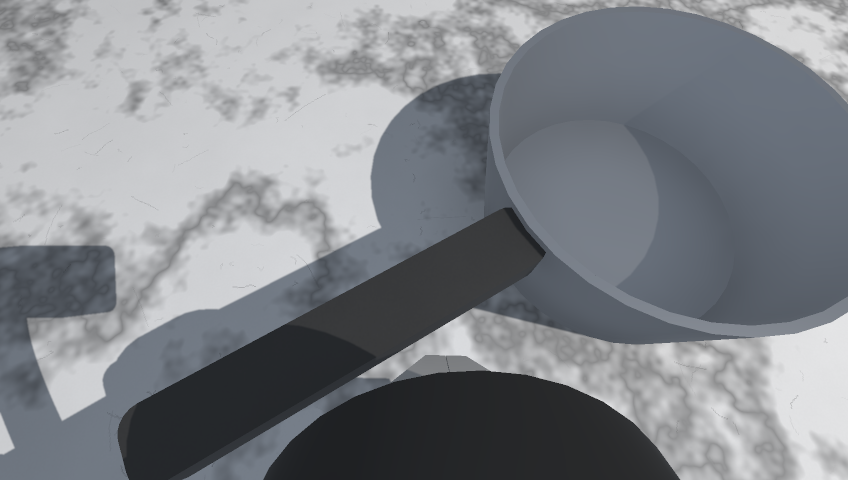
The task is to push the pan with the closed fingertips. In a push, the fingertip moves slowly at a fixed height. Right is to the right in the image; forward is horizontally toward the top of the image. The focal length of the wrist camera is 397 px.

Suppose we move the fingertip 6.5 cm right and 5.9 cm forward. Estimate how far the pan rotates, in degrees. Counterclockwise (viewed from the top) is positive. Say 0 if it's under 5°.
0

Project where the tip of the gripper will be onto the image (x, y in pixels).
(618, 197)

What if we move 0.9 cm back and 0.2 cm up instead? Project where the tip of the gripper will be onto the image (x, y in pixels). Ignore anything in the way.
(446, 391)

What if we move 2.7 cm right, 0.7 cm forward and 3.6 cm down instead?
(505, 355)
